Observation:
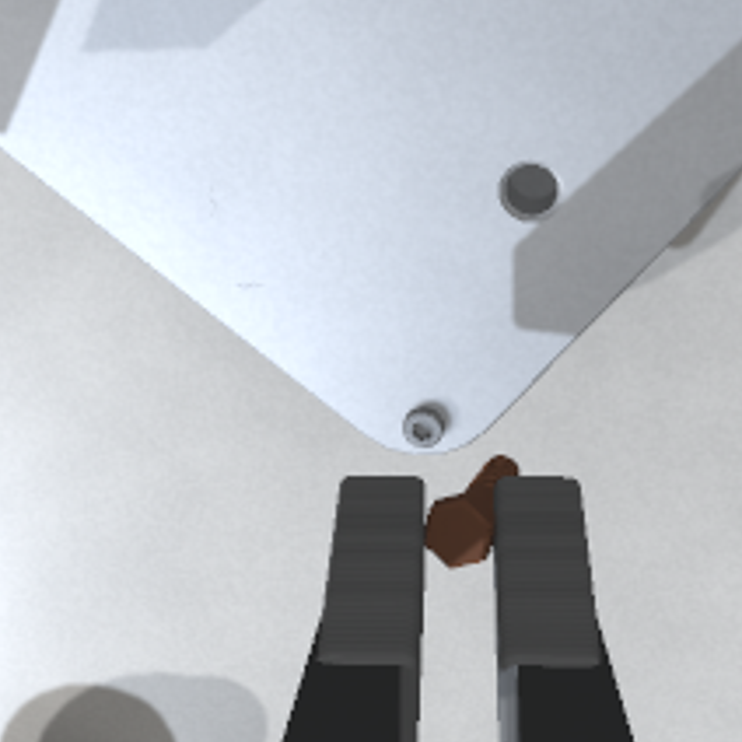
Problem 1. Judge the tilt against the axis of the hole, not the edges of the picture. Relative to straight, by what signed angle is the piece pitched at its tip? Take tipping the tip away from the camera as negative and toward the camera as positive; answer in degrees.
-9°
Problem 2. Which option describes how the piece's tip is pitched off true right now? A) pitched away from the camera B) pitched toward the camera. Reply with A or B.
A
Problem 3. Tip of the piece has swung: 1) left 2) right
2
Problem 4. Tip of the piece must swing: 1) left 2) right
1
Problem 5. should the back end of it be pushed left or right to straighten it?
right
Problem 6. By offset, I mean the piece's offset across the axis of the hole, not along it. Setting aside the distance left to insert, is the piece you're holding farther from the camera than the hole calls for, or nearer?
Farther
